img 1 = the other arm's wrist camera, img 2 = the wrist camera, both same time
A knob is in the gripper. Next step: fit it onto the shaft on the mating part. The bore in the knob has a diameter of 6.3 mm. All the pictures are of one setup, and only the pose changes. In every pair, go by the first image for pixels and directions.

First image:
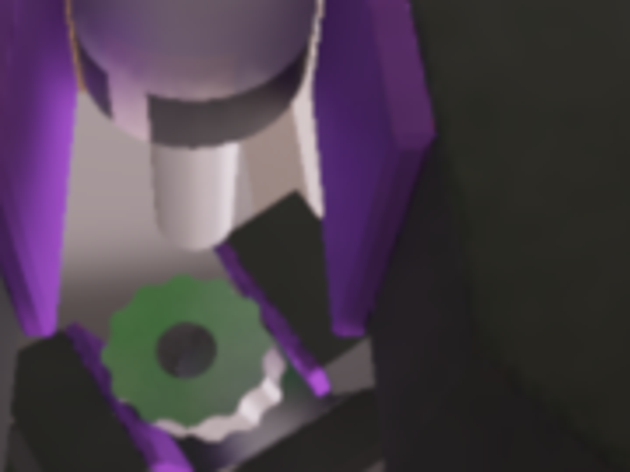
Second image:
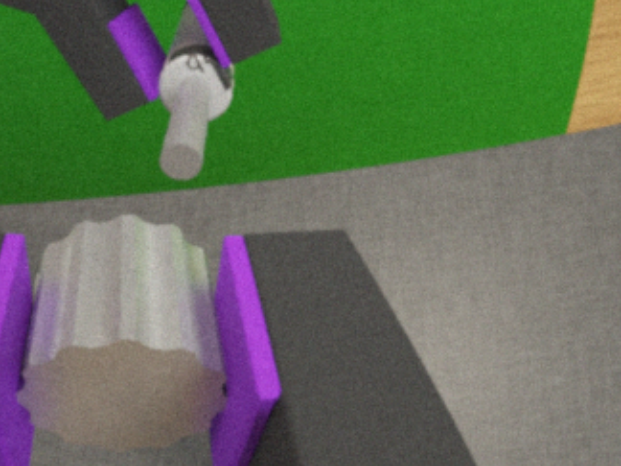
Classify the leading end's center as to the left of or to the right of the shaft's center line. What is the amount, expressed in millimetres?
0.8 mm left
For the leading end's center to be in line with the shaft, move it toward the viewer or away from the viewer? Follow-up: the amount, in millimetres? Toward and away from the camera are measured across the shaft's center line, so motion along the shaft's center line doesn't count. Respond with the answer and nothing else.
3.8 mm away
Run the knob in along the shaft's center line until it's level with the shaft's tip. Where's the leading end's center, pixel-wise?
[183, 258]
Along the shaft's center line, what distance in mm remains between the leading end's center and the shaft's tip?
27.8 mm

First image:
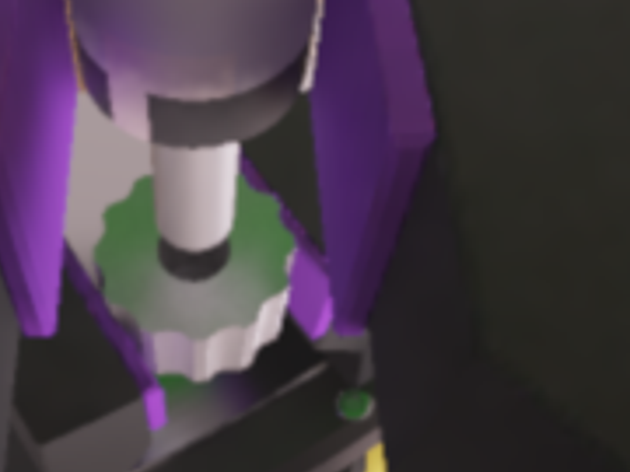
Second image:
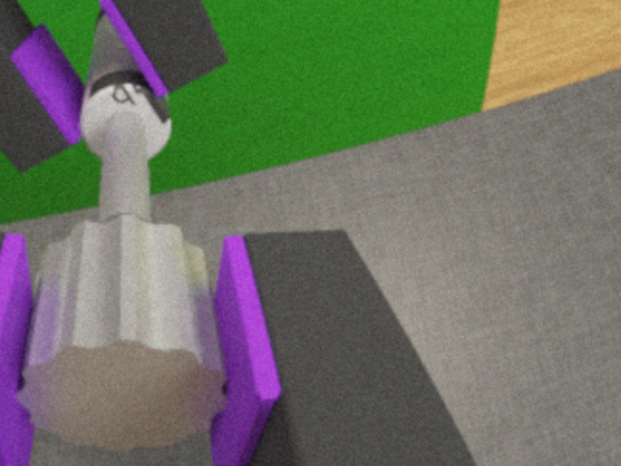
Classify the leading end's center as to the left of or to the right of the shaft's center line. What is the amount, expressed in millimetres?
0.0 mm
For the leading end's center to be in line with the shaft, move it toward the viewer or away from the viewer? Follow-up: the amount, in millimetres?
0.0 mm
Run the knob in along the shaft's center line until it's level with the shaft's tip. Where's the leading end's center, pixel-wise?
[193, 216]
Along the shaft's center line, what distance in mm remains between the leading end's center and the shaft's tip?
7.6 mm
